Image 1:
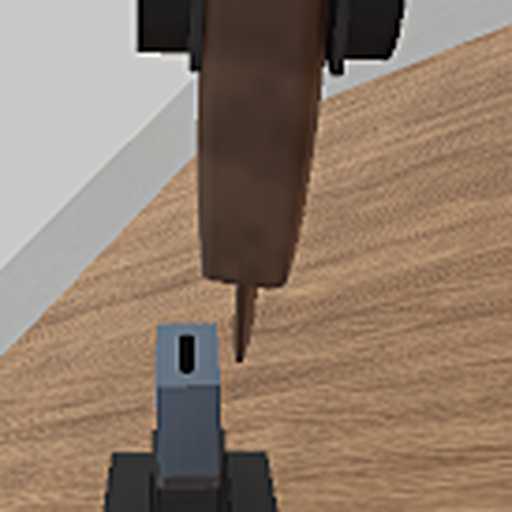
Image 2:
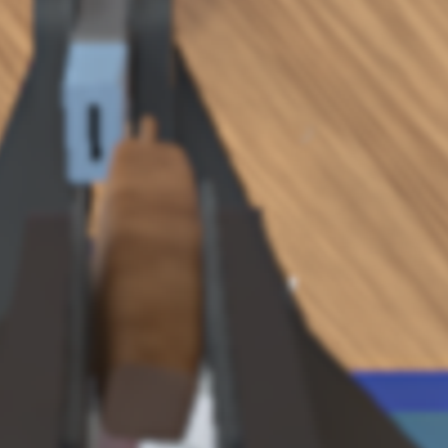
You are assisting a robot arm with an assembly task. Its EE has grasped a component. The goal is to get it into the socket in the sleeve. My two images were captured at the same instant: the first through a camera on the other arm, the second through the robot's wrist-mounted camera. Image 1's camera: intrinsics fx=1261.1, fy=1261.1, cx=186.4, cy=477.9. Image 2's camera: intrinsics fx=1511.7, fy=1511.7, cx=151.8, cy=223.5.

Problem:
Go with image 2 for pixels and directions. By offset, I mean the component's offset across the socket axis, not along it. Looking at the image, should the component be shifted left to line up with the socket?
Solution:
Yes
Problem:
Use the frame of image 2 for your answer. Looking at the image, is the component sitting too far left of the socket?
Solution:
No
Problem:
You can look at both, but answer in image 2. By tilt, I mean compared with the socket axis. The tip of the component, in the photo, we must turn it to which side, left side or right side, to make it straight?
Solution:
right
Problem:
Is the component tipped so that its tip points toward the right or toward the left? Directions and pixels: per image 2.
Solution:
Its tip points toward the left.
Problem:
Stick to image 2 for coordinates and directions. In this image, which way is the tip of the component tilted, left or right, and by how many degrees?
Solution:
Left, 3 degrees
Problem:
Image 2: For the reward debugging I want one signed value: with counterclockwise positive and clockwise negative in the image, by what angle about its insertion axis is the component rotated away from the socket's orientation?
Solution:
-13°
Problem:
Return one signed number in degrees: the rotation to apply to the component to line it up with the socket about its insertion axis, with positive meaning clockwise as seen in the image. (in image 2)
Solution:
-13
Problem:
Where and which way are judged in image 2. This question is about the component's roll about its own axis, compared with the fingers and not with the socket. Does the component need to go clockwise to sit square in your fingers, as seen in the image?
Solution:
No
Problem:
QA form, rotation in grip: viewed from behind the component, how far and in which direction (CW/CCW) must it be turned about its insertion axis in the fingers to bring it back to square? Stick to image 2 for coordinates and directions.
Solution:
13° CCW
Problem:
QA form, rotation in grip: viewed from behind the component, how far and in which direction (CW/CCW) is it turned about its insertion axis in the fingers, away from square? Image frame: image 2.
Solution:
13° CW
